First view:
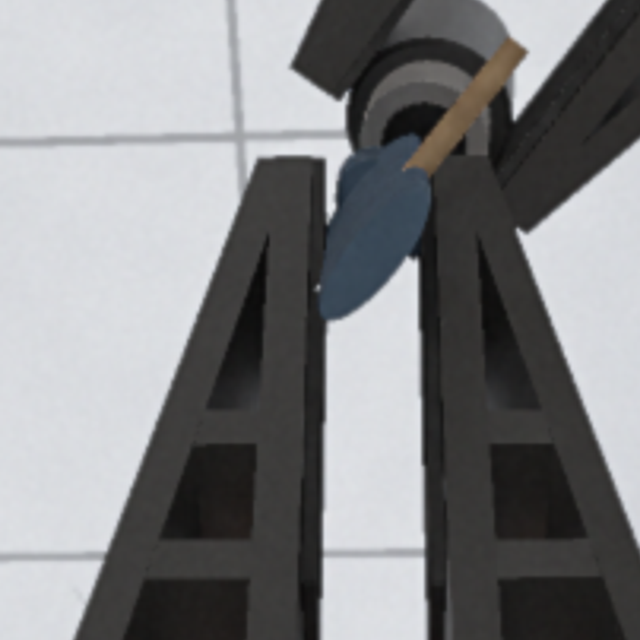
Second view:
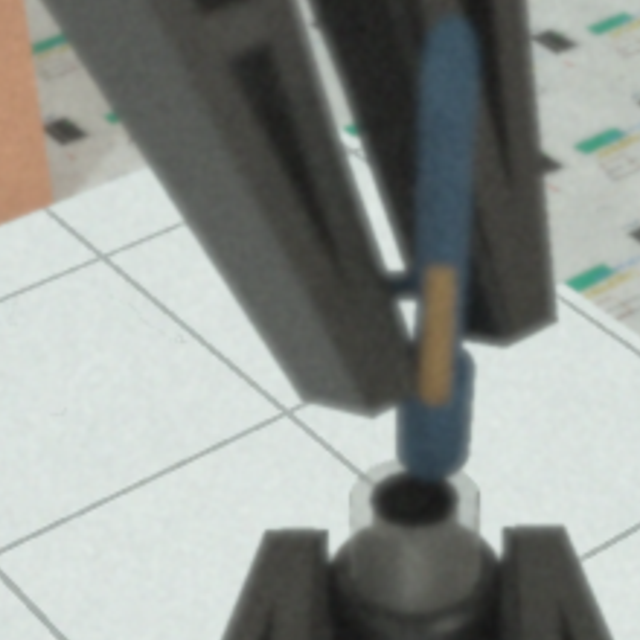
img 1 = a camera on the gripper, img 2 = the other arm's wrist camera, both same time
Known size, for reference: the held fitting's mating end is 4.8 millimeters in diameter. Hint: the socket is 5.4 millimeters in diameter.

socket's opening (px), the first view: (423, 144)
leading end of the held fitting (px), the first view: (373, 182)
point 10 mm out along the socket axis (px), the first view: (415, 187)
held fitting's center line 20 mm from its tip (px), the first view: (373, 227)
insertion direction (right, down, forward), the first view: [0.07, -0.29, 0.95]
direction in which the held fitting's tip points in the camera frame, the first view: [0.00, -0.14, 0.99]
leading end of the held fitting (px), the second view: (432, 452)
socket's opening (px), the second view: (414, 498)
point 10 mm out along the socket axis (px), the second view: (412, 371)
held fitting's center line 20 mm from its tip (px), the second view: (443, 220)
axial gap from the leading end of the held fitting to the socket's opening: 0.5 mm
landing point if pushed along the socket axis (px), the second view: (432, 458)
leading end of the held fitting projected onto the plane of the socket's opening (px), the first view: (374, 180)

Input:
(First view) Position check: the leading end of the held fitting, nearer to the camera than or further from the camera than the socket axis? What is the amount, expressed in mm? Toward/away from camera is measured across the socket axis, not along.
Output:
3.1 mm further

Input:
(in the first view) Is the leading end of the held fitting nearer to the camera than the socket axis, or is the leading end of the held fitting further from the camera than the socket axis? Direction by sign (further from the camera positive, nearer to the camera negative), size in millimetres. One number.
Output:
+3.1

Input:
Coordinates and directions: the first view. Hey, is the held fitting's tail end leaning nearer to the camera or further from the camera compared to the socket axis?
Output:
nearer

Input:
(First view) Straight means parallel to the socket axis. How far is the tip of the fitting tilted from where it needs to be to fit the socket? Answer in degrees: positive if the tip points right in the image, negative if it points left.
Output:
-2°

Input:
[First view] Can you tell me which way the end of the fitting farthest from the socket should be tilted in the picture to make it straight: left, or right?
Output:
Left

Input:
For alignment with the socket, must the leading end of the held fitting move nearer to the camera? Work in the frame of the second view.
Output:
yes

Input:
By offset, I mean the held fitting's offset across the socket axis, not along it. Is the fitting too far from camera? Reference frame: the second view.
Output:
Yes
